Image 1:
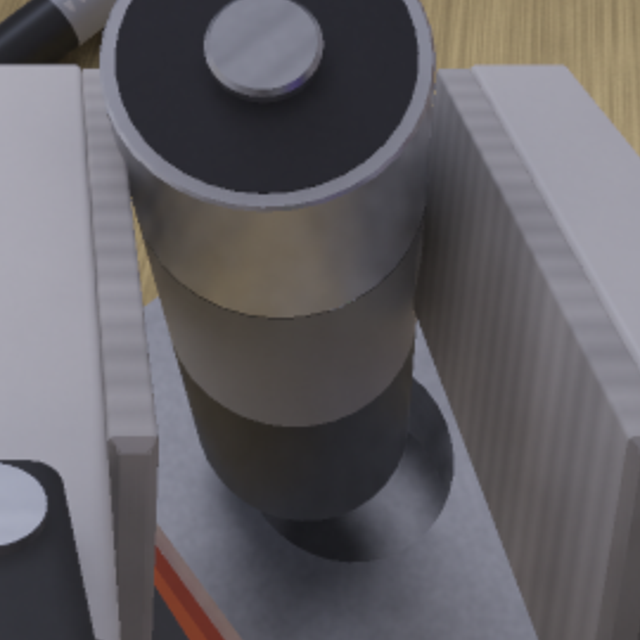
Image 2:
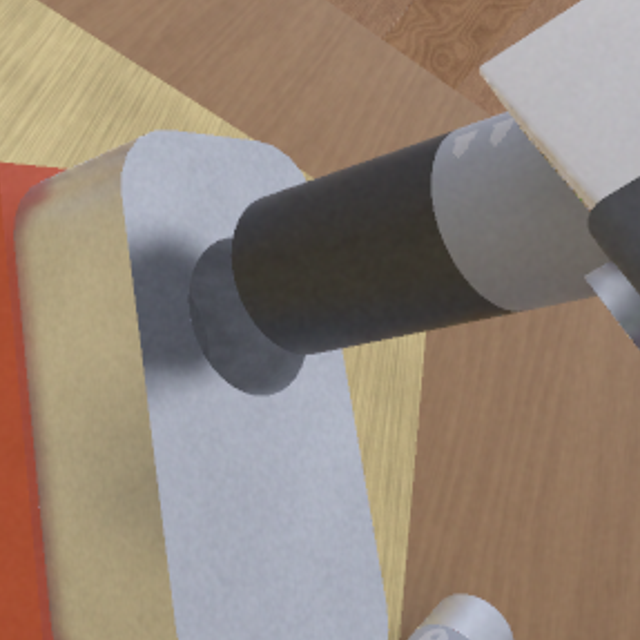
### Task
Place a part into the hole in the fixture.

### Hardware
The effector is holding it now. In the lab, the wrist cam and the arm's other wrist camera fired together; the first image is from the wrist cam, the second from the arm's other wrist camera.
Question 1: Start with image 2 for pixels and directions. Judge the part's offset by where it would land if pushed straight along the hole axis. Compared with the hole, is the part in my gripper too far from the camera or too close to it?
It's too close to the camera.
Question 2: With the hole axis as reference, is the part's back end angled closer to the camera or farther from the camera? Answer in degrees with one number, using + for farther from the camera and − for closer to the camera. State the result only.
0
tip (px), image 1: [300, 412]
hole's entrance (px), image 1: [346, 452]
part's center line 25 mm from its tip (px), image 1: [290, 311]
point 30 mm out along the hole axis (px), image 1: [342, 340]
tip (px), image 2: [289, 274]
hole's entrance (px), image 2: [249, 315]
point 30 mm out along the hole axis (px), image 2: [463, 261]
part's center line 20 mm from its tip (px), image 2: [436, 233]
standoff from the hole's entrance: 9.5 mm
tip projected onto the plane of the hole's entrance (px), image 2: [230, 290]
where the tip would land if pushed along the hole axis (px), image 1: [304, 444]
